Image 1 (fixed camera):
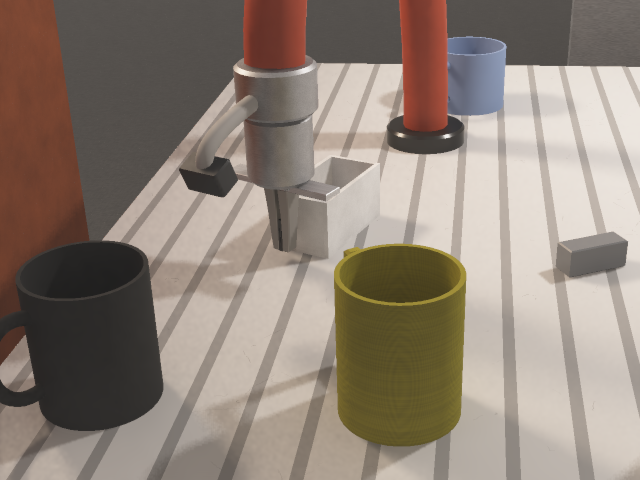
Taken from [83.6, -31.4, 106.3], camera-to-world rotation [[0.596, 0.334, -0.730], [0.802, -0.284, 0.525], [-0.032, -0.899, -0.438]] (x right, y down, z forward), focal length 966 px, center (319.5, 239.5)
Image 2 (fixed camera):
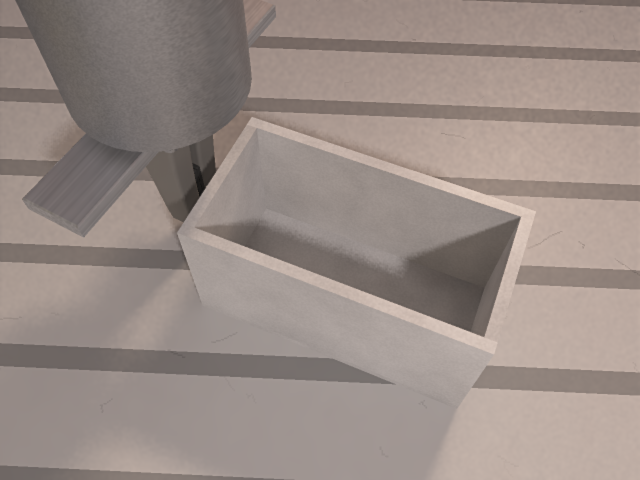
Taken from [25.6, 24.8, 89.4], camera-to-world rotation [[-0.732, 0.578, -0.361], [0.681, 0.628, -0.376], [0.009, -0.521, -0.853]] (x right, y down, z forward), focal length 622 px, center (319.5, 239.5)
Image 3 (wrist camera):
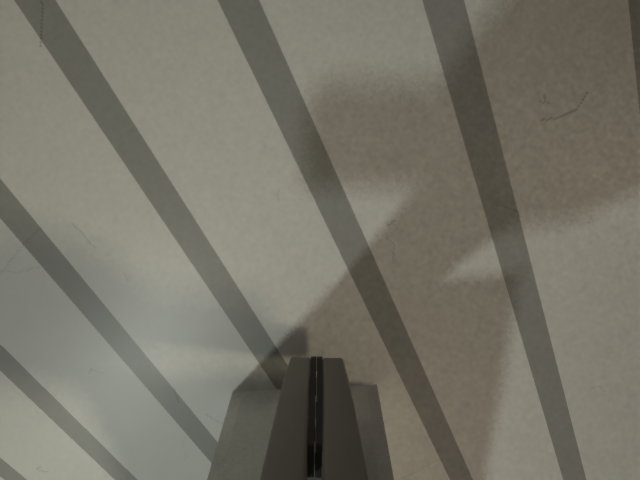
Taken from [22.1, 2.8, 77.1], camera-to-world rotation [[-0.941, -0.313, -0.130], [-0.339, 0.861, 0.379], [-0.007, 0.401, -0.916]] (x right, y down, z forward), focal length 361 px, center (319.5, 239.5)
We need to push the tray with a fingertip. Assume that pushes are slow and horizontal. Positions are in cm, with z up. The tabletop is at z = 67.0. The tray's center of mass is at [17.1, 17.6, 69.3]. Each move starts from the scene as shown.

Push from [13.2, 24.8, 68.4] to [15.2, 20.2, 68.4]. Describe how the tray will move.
It slides along with almost no turn.

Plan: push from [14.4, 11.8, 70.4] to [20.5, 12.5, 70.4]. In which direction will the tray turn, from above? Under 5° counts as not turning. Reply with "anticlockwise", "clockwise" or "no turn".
anticlockwise

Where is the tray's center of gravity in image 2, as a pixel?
[353, 268]

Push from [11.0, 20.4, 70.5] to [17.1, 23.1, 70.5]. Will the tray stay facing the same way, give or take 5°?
No

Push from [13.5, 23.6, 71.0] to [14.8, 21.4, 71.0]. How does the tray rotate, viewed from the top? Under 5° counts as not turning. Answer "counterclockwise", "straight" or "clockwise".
straight
